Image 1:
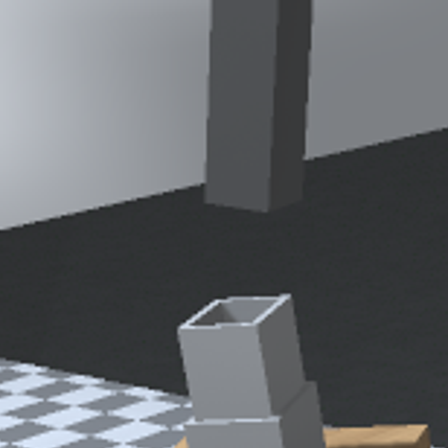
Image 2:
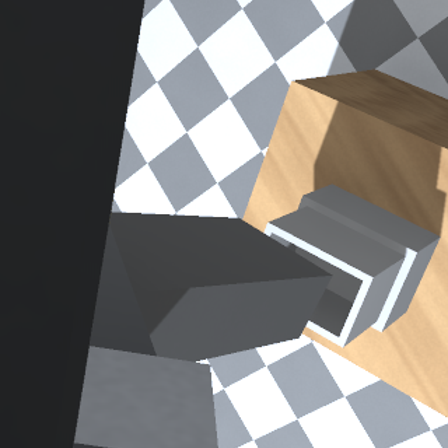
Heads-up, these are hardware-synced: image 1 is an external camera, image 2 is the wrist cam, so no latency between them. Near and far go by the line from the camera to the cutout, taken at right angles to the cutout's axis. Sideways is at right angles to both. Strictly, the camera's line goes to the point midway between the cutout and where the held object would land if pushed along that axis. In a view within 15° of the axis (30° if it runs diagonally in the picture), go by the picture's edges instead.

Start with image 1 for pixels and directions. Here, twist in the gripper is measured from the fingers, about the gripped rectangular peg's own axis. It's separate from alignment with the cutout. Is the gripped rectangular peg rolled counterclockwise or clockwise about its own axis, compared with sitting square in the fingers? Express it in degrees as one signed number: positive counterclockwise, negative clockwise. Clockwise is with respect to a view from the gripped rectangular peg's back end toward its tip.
-9.4
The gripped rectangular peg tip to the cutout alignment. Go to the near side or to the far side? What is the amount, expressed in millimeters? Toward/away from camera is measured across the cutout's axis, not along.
Far side, 2.9 mm
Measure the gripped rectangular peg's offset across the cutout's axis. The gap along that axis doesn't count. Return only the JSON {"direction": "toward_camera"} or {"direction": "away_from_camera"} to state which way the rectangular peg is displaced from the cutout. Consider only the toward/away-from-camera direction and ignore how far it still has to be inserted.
{"direction": "toward_camera"}
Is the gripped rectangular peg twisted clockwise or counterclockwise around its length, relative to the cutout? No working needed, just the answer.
Clockwise
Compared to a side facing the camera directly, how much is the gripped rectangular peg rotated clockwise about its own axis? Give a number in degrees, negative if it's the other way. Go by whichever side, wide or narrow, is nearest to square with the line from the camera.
19.2
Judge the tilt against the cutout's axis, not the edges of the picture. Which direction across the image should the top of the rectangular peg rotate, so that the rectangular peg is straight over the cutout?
Left
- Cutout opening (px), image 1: (235, 311)
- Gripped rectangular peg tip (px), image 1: (254, 201)
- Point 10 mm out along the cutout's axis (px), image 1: (228, 267)
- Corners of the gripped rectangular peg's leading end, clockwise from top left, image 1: (204, 202), (241, 190), (302, 199), (268, 212)
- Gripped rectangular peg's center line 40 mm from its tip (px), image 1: (263, 5)
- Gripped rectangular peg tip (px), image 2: (268, 276)
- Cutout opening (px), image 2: (304, 284)
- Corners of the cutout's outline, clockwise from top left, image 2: (271, 232), (363, 280), (339, 337), (251, 287)
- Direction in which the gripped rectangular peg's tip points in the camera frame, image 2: [0.53, 0.01, 0.85]
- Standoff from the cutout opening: 23.9 mm
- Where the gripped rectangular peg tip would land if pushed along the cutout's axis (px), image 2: (318, 251)
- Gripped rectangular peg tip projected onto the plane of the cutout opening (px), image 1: (272, 309)
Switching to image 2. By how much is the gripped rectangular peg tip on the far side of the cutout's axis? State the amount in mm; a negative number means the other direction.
-7.0
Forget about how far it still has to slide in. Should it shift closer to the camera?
No
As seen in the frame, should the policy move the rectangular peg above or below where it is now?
Below
